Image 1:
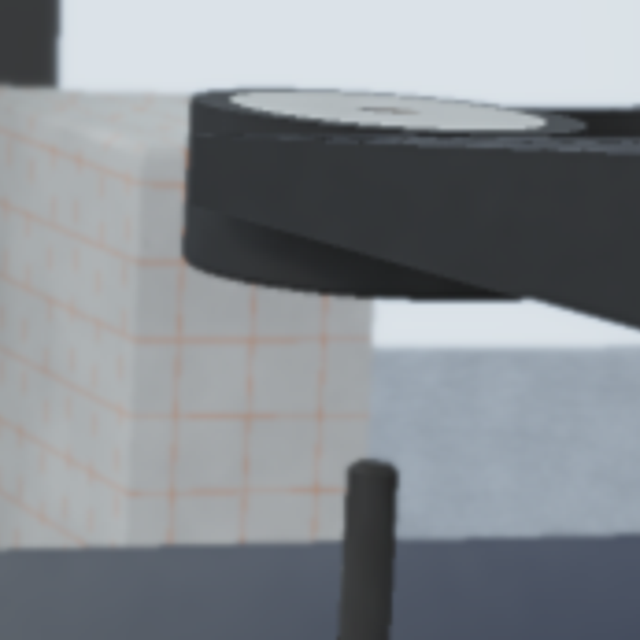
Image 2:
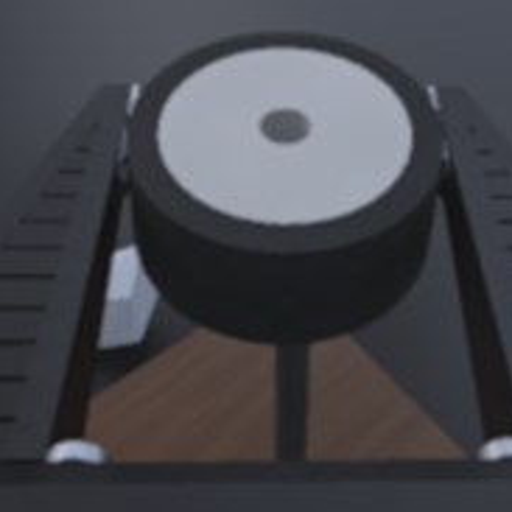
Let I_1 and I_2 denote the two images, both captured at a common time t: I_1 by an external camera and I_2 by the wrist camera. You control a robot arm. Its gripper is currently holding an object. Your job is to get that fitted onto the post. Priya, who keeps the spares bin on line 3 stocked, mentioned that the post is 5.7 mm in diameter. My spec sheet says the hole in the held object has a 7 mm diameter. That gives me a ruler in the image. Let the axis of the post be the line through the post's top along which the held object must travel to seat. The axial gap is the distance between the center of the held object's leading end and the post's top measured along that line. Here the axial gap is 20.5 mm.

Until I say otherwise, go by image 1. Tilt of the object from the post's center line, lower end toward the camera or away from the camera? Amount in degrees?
0 degrees
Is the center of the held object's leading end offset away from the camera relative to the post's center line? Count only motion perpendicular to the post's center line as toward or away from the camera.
no
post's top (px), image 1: (373, 462)
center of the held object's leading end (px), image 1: (378, 275)
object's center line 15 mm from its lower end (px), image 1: (387, 133)
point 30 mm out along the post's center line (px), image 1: (388, 184)
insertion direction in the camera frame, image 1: [-0.07, 0.97, 0.22]
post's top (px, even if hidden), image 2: (293, 313)
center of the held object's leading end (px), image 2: (282, 218)
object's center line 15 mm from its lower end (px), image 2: (285, 139)
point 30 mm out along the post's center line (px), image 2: (297, 168)
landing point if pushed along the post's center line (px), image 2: (281, 314)
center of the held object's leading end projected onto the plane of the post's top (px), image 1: (368, 465)
